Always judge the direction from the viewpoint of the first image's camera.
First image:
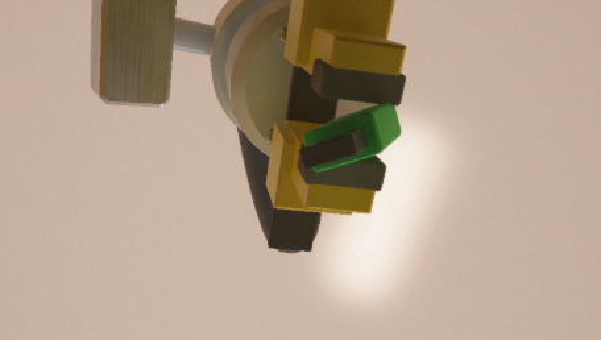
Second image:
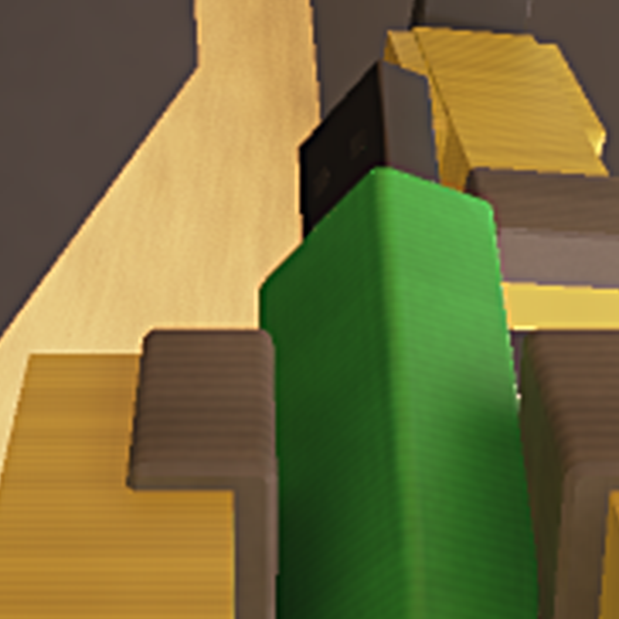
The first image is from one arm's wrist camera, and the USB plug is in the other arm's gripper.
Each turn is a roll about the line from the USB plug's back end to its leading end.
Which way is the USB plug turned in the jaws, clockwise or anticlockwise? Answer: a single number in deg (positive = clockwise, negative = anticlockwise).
-29

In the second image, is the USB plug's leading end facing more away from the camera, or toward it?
away
